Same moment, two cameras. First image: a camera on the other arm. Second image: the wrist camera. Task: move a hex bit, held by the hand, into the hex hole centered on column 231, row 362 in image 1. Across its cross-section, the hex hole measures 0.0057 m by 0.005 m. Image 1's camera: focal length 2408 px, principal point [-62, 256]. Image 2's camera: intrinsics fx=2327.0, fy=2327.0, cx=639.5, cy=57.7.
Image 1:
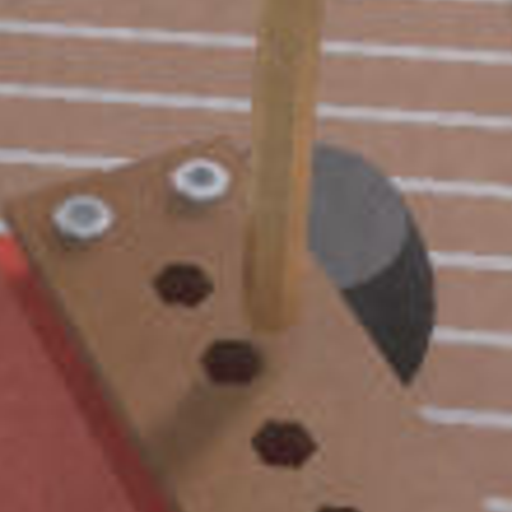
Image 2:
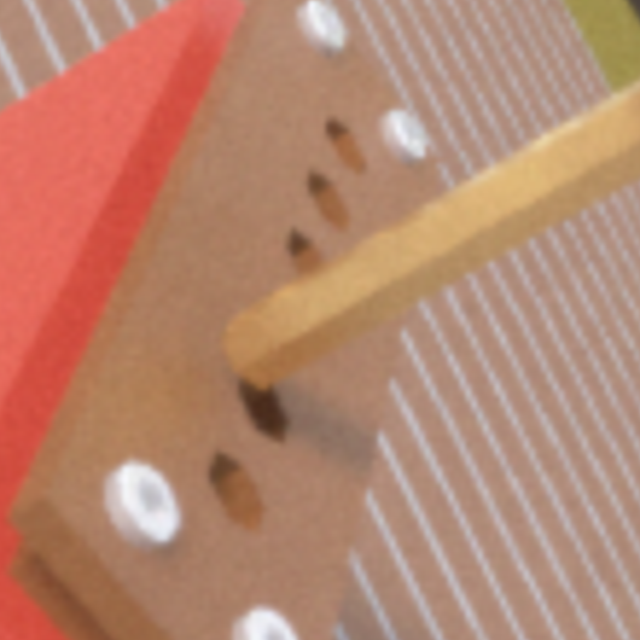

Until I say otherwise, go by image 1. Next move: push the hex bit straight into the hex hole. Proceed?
Not yet. Swing the hex bit's tail end 2° to the right and 10° toward the viewer, pivoting on its tip. Twist it 9° anticlockwise, as seen from its tail end. Shift the hex bit 3 mm to the left and 3 mm toward the viewer. Then slide it straight in.
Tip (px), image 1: [270, 318]
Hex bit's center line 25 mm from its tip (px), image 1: [286, 70]
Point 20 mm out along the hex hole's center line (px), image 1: [247, 198]
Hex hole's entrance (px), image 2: [263, 406]
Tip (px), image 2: [246, 354]
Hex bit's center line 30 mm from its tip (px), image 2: [618, 141]
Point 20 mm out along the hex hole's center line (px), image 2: [520, 259]
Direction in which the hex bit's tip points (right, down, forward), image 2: [-0.79, 0.46, 0.41]
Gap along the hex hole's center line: 2 mm
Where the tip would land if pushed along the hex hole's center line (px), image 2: [219, 370]
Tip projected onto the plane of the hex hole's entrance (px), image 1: [268, 335]
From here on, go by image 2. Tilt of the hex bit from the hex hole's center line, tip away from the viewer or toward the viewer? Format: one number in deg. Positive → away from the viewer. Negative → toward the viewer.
11
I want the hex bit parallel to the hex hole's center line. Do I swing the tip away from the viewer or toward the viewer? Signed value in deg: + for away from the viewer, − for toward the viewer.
-11
